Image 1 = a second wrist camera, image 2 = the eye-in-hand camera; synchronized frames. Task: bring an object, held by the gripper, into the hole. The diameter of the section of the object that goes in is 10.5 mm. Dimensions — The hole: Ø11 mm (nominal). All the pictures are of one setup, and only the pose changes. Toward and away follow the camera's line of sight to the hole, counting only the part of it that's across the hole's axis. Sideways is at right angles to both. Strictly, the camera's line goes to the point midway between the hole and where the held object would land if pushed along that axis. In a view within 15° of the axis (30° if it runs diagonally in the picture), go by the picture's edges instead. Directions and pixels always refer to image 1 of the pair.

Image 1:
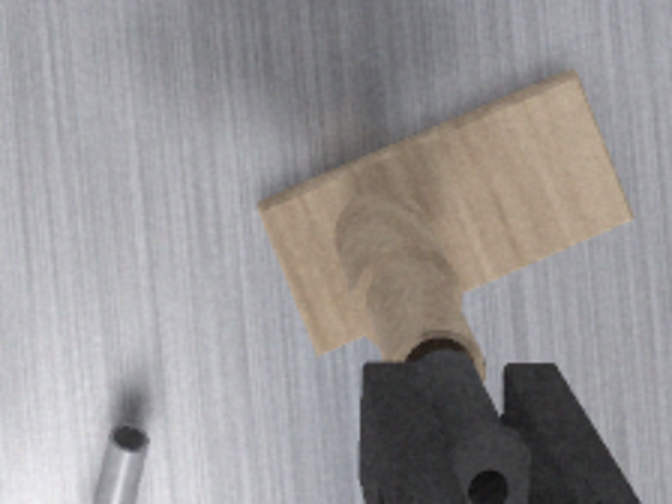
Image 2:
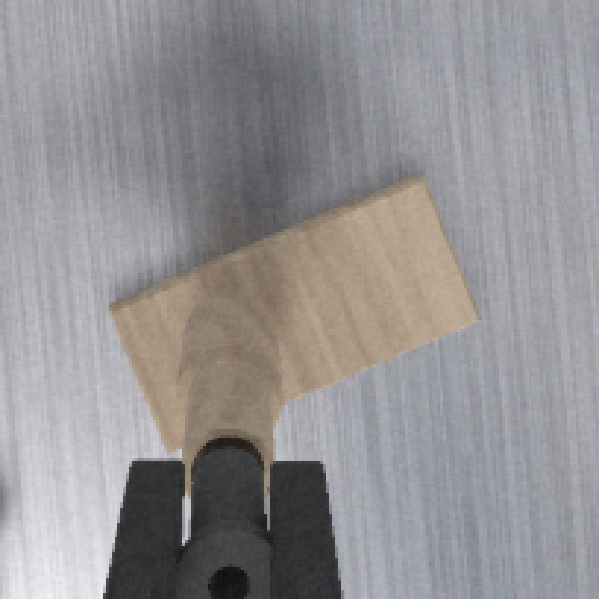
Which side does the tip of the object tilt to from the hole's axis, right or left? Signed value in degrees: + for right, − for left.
-1
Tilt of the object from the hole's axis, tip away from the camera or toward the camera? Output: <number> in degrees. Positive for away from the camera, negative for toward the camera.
-2
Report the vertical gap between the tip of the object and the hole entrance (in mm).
3

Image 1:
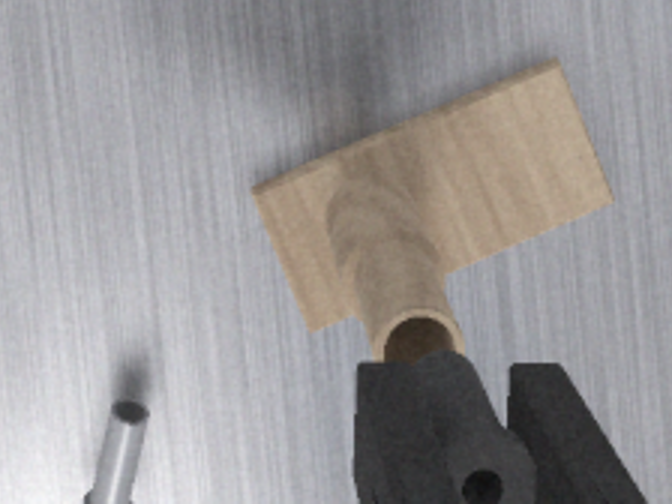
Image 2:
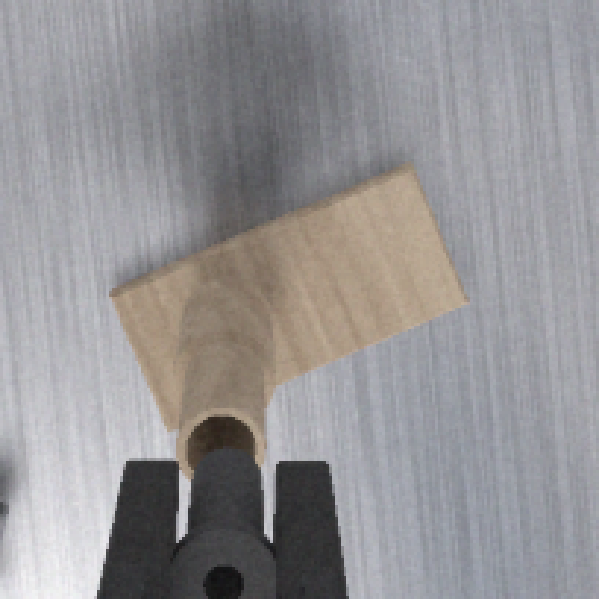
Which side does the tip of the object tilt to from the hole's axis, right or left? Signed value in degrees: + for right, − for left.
0
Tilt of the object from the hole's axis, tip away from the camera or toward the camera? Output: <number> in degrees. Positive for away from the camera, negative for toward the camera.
0
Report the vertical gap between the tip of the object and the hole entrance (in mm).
10

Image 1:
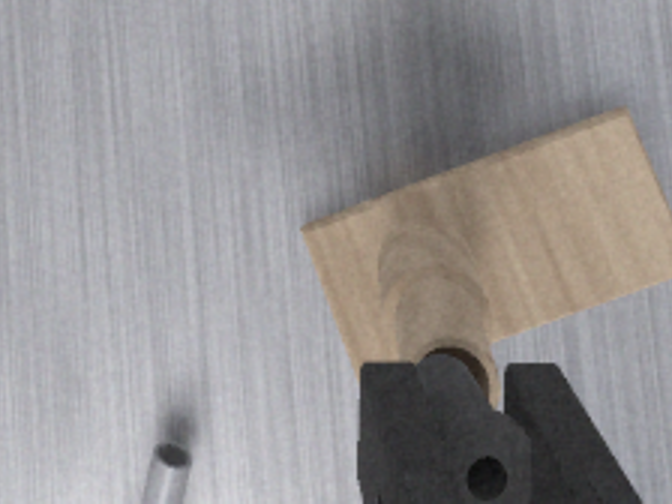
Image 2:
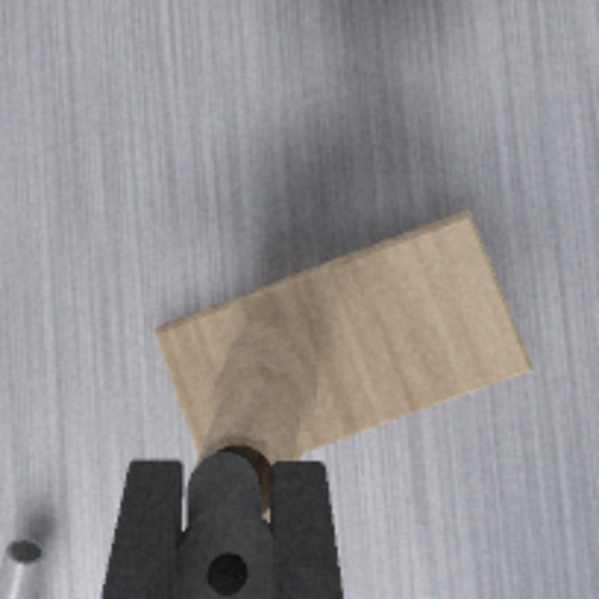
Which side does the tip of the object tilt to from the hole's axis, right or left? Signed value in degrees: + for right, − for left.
-11
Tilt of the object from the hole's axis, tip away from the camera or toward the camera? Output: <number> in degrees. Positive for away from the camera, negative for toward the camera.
-3
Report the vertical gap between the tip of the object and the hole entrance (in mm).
3

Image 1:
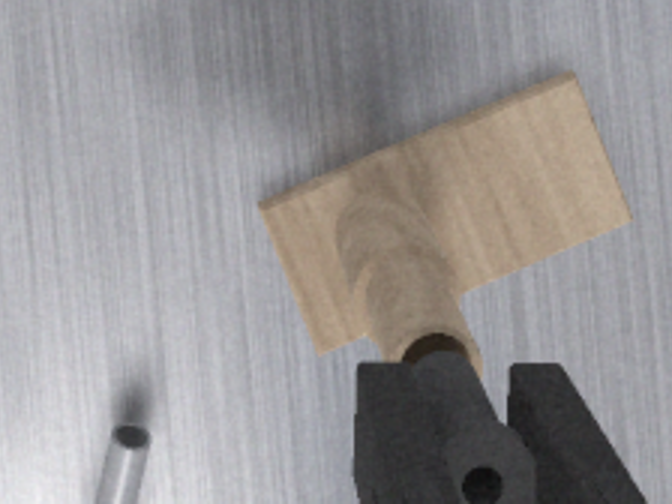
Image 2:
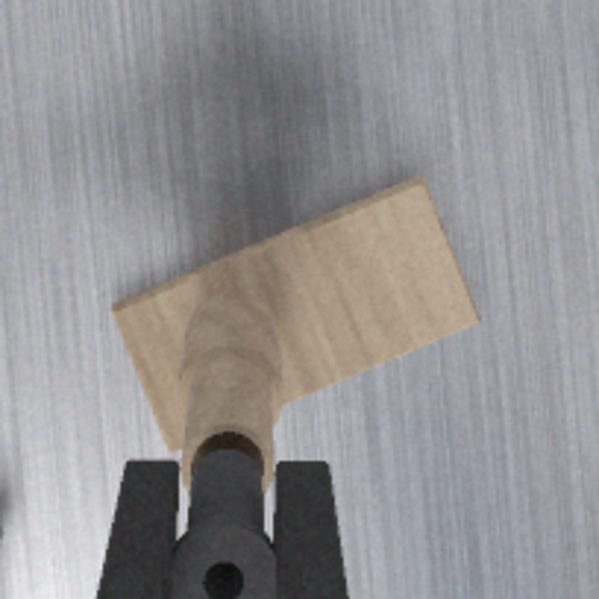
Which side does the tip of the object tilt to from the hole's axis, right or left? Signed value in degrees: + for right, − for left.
0
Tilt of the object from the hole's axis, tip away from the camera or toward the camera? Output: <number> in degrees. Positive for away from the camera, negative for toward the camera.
0
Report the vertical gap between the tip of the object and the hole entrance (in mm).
4

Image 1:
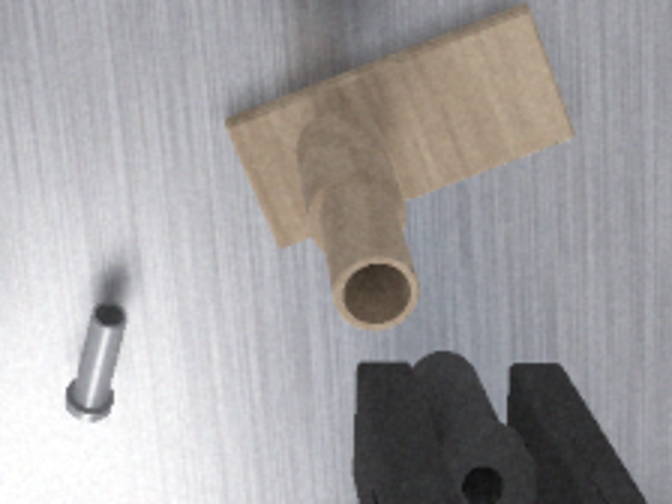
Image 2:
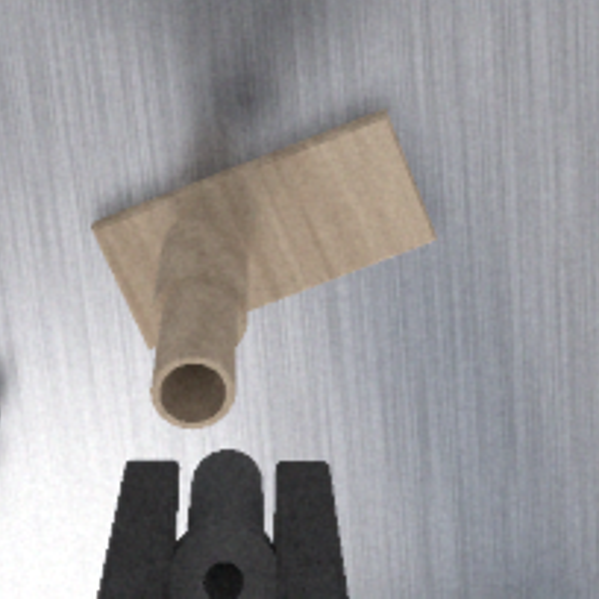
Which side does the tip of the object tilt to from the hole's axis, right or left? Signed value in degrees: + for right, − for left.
-3
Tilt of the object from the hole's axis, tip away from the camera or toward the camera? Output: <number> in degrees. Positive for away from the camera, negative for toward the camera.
10
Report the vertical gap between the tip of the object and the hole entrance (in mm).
19

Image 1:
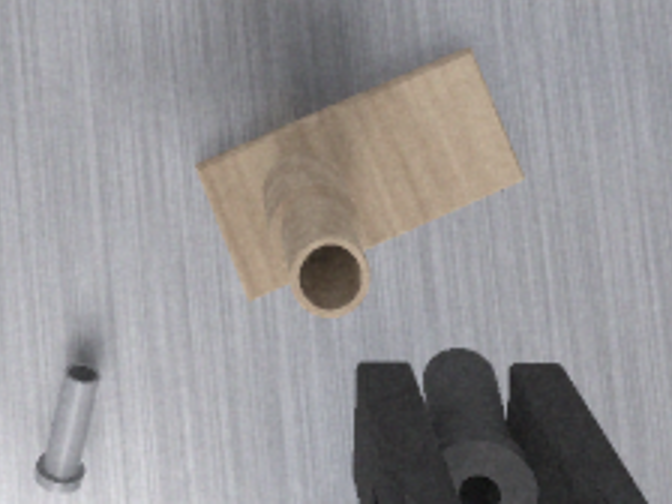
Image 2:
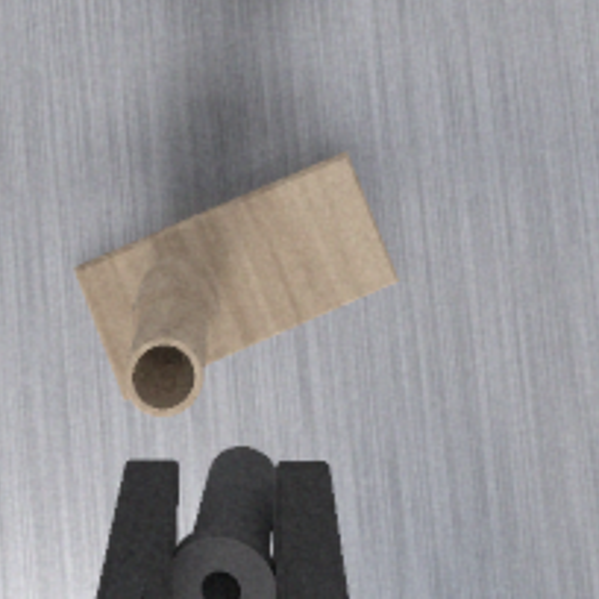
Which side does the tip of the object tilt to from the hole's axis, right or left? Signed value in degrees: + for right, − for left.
11
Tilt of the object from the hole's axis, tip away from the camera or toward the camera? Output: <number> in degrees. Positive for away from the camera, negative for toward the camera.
-6
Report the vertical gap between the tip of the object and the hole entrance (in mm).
31
